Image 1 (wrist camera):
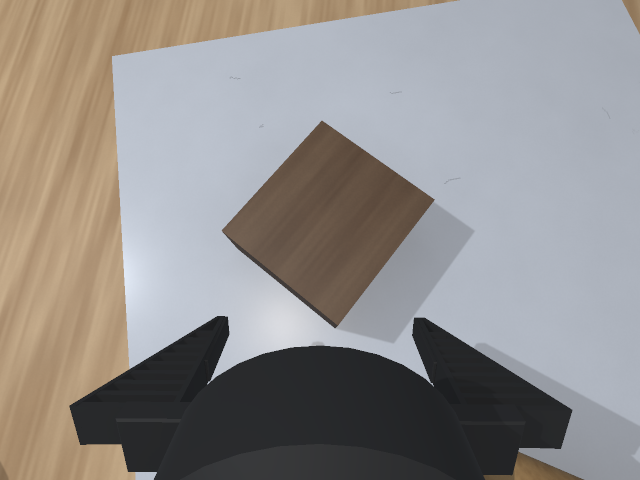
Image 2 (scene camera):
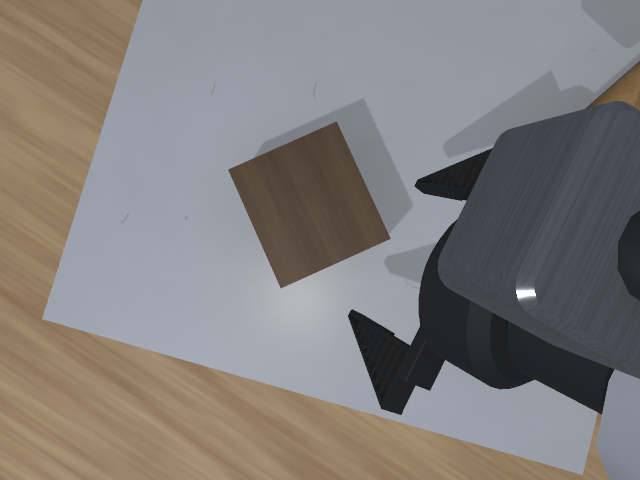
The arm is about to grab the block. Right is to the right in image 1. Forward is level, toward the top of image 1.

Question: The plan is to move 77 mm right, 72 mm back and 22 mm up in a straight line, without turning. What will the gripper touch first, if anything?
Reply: Nothing
